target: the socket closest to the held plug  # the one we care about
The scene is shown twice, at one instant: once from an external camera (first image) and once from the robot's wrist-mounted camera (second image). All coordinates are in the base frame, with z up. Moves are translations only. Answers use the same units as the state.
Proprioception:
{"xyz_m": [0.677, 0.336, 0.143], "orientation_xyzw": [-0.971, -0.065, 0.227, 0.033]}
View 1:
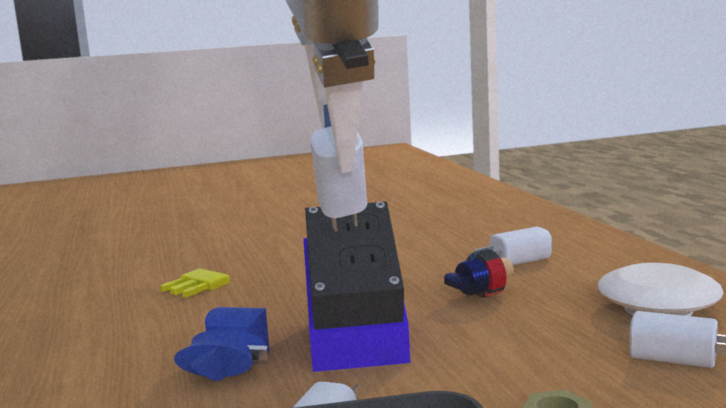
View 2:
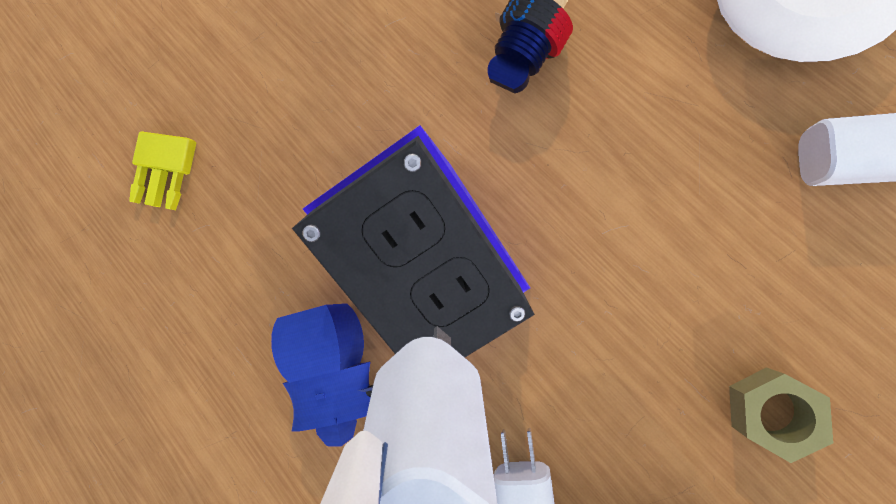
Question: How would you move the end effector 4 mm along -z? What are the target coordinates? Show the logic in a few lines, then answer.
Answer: Now at [0.677, 0.336, 0.143]
Move by [0.000, 0.000, -0.004]
x: 0.677 + 0.000 = 0.677
y: 0.336 + 0.000 = 0.336
z: 0.143 - 0.004 = 0.139
Final answer: [0.677, 0.336, 0.139]
